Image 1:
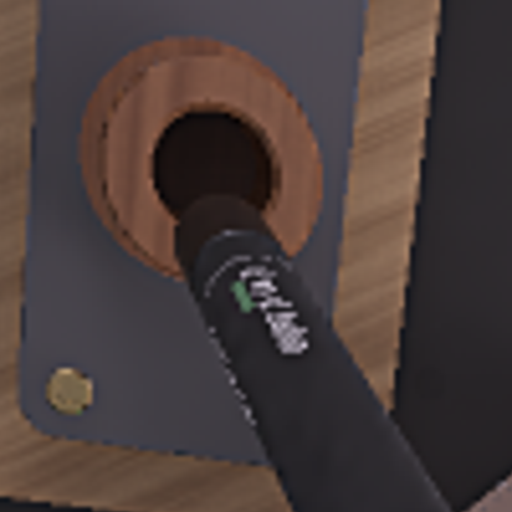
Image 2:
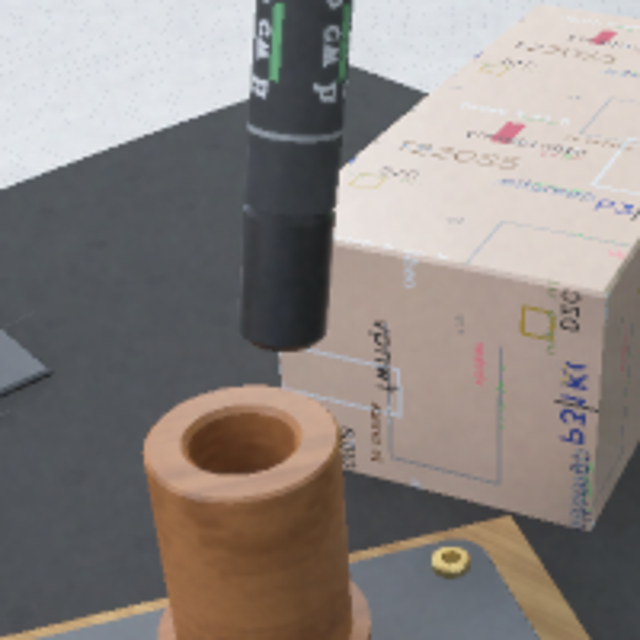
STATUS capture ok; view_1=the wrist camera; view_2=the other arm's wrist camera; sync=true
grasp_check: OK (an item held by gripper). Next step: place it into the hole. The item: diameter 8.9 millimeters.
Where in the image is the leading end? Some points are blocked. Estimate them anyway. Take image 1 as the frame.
(221, 242)
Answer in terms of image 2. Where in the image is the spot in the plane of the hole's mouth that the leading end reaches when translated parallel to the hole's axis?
(289, 423)
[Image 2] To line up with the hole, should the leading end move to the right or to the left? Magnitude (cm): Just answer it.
left, 0.52 cm
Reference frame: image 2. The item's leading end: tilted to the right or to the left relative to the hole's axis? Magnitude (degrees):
left, 8°
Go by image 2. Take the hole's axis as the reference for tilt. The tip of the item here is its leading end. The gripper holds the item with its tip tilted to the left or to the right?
The tip is tilted to the left.
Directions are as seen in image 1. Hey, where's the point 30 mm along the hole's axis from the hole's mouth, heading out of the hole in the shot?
(231, 189)
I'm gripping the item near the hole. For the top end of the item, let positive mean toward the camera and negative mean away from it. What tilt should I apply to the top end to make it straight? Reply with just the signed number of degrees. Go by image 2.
8
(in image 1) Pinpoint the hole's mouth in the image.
(213, 173)
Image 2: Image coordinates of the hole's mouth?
(241, 438)
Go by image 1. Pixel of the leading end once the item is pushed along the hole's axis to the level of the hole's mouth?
(215, 234)
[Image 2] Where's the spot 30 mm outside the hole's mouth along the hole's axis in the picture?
(211, 173)
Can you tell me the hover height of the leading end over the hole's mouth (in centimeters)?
1.04 cm
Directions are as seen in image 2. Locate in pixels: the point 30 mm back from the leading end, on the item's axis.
(301, 43)
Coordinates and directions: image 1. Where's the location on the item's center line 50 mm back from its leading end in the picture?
(321, 424)
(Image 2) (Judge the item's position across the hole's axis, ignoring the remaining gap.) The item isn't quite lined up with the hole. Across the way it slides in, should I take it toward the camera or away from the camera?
toward
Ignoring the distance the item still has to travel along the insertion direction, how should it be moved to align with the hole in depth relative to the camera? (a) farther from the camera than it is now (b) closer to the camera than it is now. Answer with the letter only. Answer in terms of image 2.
b
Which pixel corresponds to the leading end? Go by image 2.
(281, 338)
